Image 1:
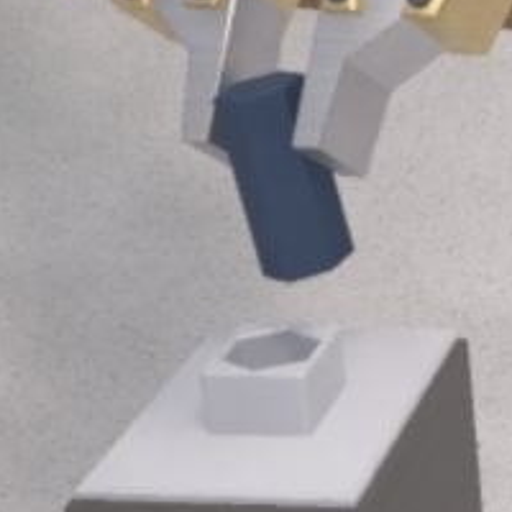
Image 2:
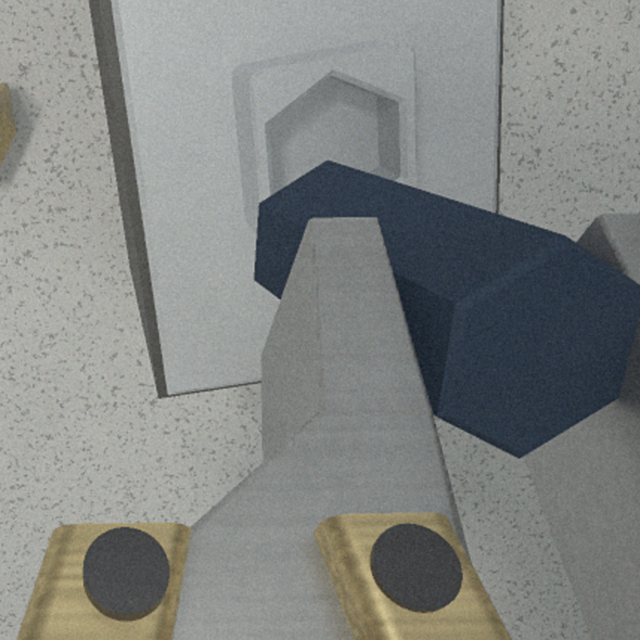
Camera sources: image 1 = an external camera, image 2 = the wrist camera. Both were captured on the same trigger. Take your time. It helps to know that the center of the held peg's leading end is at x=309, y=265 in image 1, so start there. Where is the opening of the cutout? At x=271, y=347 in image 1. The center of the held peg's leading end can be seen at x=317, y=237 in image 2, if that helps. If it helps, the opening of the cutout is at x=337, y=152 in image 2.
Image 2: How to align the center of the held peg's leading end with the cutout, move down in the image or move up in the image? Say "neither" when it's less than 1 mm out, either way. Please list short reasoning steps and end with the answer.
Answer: Leading end at x=317, y=237, cutout at x=337, y=152
Gap along the axis ≈ 13.0 mm
Pushed straight in, it lands at x=287, y=208
Its miss has a component of 57.2 px down in the image
Scale that way ≈ 8.31 px/mm
Offset = 57.2 / 8.31 = 6.9 mm
Answer: Up

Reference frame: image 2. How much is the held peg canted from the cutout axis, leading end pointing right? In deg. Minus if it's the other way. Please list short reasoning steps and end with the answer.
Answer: Leading end at x=317, y=237
30 mm back along its center line: x=508, y=336
If it were straight, that would be at x=436, y=347
The difference has a component of 73.4 px right
At about 13.82 px/mm, that's 73.4 / 13.82 = 5.3 mm
Its back end leans asin(5.3 / 30) = 10° that way, so its leading end points left
Answer: -10

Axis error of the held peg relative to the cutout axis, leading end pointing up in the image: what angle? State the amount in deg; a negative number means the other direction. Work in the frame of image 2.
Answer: -1

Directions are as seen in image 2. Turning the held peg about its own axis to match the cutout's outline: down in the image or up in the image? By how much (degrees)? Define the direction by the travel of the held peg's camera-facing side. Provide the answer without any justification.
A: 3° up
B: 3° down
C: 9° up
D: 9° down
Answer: D

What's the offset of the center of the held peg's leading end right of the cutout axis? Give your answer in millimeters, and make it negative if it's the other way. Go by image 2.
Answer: -5.2

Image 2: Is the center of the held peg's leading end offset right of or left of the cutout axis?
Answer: Left

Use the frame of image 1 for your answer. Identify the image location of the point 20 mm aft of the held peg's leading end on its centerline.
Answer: x=279, y=159

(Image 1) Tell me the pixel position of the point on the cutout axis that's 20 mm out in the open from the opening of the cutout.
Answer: x=259, y=240

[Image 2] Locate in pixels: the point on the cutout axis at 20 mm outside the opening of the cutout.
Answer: x=401, y=186

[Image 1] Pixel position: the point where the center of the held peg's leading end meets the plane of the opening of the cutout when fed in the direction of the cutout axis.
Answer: x=316, y=334
